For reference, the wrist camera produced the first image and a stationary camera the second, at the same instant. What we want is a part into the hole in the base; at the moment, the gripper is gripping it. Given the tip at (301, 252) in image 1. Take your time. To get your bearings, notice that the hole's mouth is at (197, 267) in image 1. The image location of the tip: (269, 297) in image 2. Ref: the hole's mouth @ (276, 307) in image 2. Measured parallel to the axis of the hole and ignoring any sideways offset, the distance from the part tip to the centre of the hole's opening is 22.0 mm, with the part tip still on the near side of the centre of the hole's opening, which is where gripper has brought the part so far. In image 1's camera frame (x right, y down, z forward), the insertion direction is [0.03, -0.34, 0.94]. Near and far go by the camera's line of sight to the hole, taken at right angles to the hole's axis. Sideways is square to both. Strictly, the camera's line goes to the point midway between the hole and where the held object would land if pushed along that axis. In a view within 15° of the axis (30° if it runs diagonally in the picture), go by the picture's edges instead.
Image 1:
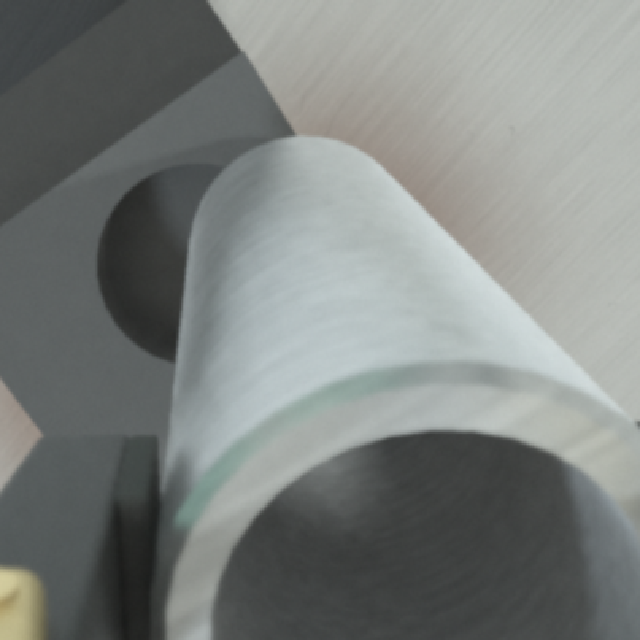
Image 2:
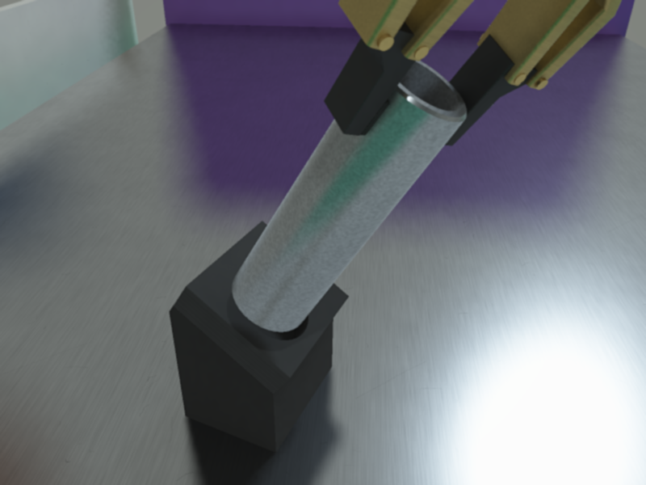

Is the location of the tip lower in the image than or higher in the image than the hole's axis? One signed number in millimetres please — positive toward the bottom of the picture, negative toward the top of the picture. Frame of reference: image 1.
-6.3
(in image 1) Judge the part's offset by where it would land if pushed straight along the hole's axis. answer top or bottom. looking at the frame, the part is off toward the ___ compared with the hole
top
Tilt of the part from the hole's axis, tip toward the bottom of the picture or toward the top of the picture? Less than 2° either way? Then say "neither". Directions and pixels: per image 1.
up
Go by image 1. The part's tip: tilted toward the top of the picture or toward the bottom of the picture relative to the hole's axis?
up
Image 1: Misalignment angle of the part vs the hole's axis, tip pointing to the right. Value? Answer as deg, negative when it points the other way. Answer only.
0
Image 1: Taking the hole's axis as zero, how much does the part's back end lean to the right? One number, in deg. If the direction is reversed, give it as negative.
0
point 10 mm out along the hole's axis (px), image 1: (196, 276)
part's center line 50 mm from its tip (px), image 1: (327, 330)
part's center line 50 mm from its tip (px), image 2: (319, 228)
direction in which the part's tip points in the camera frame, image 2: [-0.48, 0.65, 0.60]
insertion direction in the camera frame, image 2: [-0.50, 0.60, 0.62]
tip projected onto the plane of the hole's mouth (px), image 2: (250, 321)
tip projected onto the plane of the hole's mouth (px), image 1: (293, 235)
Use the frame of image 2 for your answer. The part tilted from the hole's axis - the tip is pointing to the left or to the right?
right
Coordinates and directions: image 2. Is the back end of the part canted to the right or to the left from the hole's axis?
left
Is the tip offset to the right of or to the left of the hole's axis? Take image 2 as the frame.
left
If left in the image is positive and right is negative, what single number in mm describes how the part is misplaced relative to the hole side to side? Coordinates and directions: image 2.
+5.7 mm
